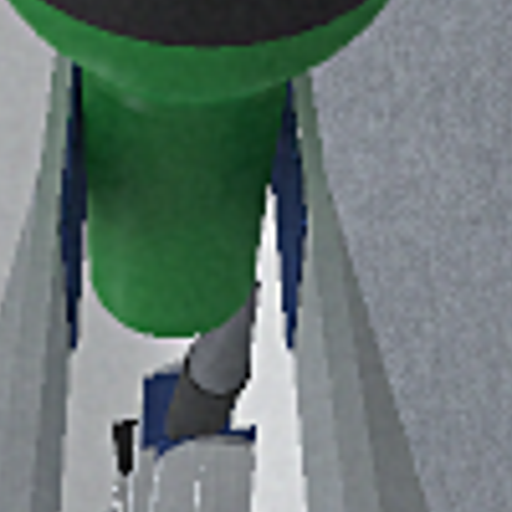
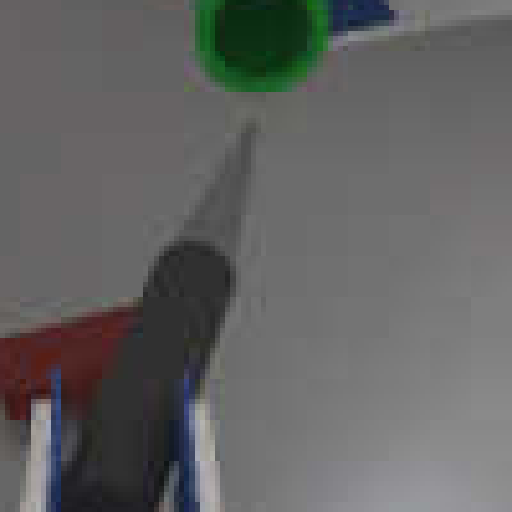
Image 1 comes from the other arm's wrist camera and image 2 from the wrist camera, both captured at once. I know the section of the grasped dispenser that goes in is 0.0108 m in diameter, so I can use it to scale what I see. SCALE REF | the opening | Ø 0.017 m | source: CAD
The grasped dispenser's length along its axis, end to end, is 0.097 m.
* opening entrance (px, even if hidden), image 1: [172, 266]
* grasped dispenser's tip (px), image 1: [253, 283]
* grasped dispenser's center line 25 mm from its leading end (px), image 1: [232, 331]
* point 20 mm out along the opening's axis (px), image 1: [167, 335]
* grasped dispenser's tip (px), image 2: [252, 129]
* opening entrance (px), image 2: [261, 32]
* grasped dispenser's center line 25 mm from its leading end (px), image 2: [223, 202]
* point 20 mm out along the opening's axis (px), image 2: [267, 85]
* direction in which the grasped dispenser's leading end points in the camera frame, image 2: [0.26, -0.66, 0.71]
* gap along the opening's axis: 9.9 mm
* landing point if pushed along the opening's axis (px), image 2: [249, 102]
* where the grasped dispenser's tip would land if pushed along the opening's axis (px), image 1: [259, 246]
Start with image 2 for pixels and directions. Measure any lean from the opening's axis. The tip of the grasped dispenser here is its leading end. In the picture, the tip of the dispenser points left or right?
right
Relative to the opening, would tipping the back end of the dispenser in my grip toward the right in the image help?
Yes
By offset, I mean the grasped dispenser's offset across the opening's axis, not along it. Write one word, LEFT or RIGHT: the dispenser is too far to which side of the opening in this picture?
LEFT
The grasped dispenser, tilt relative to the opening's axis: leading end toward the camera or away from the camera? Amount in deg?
2° away
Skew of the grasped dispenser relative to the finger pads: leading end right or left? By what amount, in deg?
15° right
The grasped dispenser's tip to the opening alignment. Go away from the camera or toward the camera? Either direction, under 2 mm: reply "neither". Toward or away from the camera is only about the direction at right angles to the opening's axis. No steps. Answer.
toward
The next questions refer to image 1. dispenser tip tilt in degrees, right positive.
4
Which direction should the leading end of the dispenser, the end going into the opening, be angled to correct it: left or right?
left
